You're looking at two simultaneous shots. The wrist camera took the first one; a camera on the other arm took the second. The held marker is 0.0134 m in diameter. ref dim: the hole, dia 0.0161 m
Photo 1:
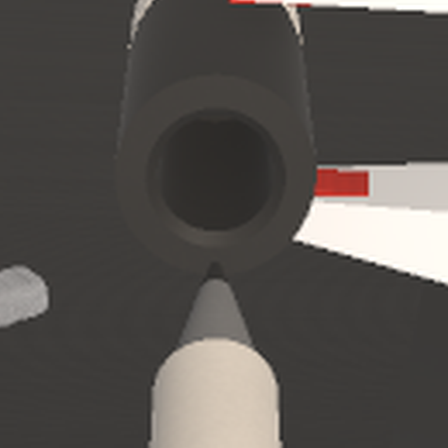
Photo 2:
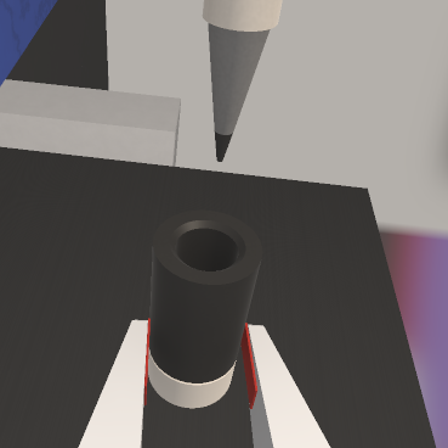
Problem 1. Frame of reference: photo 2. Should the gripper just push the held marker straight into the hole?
Yes. It's lined up and straight, so slide it straight in.
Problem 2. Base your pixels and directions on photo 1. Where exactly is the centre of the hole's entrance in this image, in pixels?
(215, 180)
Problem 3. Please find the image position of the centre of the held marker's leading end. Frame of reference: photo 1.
(215, 266)
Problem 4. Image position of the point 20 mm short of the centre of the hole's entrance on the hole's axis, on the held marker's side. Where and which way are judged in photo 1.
(215, 248)
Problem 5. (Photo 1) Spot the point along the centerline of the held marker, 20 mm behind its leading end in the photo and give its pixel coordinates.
(215, 349)
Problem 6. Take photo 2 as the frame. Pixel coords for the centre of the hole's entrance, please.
(207, 244)
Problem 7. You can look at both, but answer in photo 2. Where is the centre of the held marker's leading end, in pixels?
(219, 160)
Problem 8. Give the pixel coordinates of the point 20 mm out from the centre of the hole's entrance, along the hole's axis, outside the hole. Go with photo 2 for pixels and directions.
(217, 178)
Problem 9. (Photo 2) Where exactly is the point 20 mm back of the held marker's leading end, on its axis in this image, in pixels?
(232, 70)
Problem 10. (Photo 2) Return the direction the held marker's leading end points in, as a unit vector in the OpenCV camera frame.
[-0.05, 0.75, 0.66]
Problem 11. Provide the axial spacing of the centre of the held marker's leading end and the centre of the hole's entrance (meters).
0.025
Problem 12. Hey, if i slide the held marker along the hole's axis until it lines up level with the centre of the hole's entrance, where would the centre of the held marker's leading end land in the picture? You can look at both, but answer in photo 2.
(207, 244)
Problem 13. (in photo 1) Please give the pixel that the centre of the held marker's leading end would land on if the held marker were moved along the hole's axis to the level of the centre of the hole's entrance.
(215, 180)
